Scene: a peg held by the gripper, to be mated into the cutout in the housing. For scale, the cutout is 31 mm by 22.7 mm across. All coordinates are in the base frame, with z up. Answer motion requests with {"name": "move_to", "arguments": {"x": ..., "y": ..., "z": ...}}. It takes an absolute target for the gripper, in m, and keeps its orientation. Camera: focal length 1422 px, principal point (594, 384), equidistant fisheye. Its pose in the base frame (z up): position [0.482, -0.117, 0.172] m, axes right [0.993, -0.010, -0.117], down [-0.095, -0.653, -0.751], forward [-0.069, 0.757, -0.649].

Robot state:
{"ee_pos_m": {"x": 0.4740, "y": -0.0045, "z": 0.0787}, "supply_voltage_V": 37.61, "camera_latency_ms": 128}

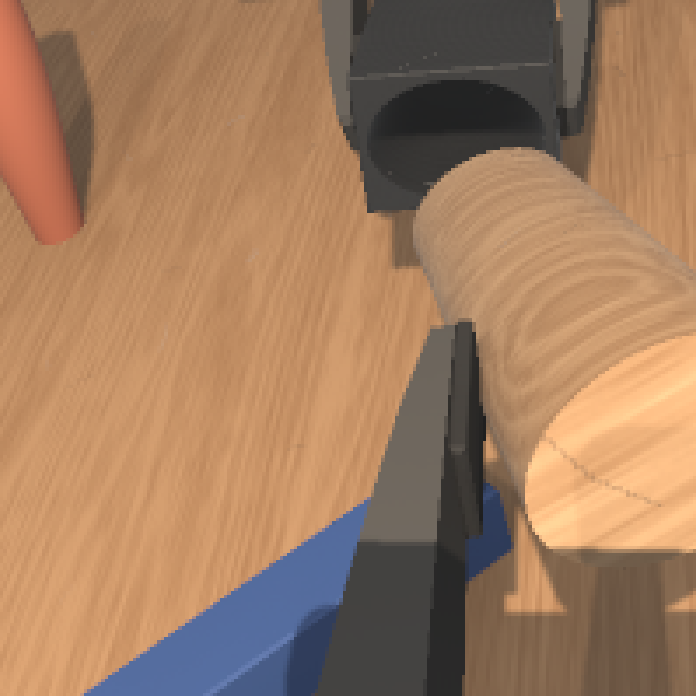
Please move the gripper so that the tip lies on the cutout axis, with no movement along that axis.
{"name": "move_to", "arguments": {"x": 0.4675, "y": -0.0043, "z": 0.0828}}
